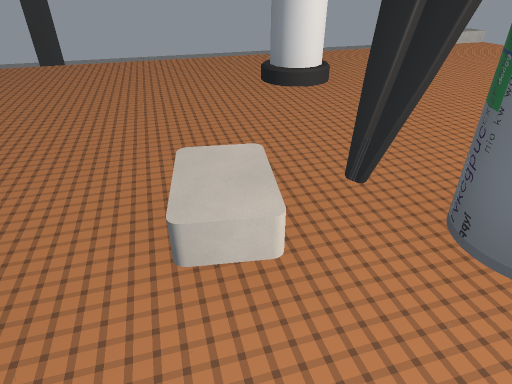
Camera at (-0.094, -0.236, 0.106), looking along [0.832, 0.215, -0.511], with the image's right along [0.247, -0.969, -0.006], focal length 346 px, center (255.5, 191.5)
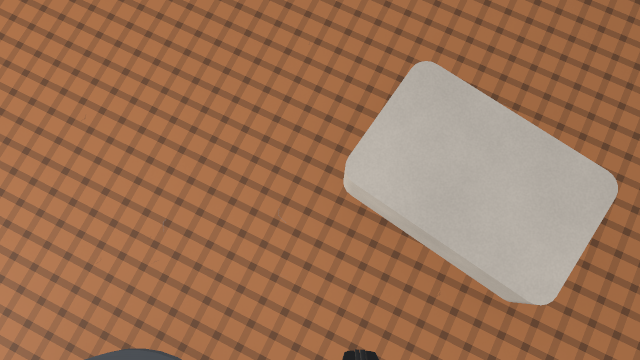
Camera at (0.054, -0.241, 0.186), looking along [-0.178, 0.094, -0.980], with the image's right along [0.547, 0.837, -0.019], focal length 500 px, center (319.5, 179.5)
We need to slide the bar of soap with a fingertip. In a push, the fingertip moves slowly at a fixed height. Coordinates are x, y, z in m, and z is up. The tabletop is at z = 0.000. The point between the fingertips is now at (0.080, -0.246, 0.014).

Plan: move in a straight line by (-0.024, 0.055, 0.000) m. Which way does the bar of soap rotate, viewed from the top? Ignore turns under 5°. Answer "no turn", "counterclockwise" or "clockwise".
no turn

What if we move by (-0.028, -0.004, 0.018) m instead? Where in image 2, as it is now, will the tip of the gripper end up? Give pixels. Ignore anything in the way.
(300, 293)
